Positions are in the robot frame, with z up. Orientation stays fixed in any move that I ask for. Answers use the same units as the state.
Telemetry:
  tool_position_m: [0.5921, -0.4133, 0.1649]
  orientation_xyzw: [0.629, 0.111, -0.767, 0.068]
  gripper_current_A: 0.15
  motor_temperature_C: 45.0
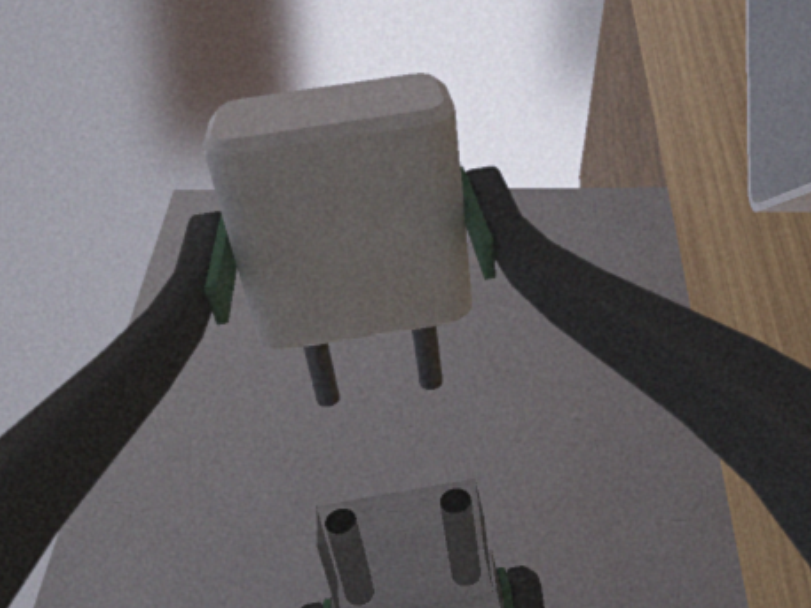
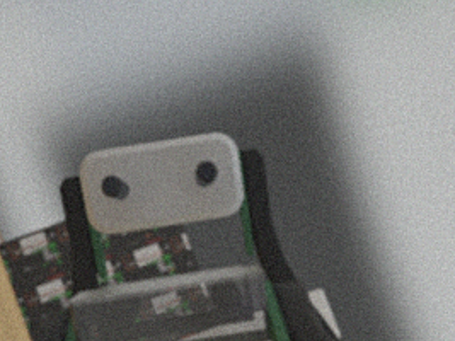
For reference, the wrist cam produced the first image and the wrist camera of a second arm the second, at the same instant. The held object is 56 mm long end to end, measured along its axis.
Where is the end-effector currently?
[0.5921, -0.4133, 0.1649]
